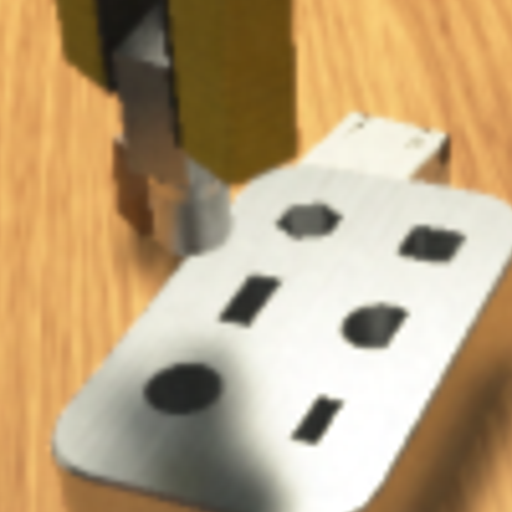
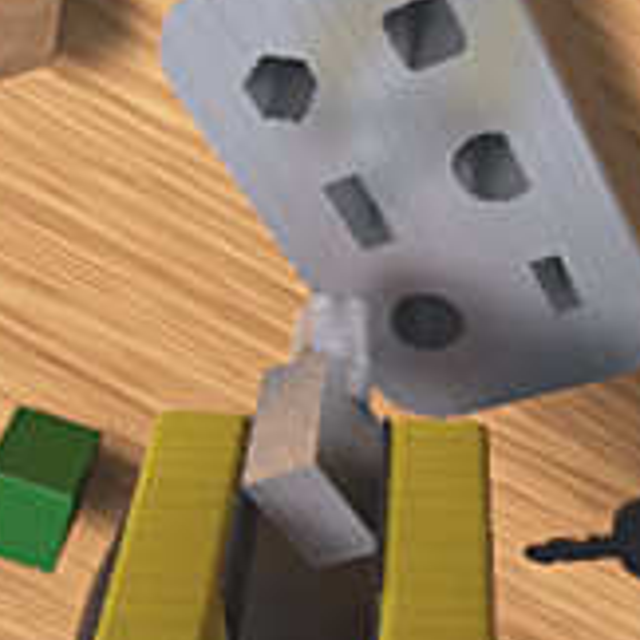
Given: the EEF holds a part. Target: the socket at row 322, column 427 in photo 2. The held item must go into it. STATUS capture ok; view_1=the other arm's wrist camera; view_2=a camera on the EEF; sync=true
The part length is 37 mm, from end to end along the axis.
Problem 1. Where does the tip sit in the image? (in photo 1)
(194, 232)
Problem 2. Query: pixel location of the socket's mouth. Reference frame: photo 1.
(183, 388)
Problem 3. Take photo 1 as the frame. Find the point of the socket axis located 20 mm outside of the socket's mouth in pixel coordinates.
(166, 285)
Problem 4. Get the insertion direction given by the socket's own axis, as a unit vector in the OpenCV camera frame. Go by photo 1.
[0.05, 0.71, 0.70]
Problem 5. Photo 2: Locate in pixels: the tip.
(336, 322)
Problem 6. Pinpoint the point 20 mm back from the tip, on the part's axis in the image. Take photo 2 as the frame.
(325, 420)
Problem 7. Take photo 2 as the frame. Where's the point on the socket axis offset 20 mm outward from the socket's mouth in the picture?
(414, 408)
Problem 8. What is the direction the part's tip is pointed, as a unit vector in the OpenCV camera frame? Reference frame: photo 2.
[0.04, -0.60, 0.80]
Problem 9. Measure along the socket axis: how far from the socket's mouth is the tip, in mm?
16.9 mm
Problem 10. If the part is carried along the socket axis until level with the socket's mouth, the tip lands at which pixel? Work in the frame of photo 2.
(353, 253)
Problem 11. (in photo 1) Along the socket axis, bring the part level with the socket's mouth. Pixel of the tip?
(206, 317)
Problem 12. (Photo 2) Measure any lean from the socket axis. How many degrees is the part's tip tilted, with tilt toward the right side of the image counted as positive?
-5°
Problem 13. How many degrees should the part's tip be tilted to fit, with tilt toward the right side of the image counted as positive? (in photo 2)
5°
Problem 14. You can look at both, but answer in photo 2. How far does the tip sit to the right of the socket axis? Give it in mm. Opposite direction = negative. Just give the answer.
-14.3
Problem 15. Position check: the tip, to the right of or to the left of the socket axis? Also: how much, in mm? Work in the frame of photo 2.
14.3 mm left
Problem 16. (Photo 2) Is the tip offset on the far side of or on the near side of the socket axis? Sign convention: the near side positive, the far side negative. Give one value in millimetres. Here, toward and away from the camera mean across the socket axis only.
11.8
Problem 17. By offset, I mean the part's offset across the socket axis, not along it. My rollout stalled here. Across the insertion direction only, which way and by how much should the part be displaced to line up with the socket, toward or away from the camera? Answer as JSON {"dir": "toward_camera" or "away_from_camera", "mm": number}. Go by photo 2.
{"dir": "away_from_camera", "mm": 11.8}
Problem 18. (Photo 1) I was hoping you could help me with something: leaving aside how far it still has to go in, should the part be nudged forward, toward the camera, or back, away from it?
forward
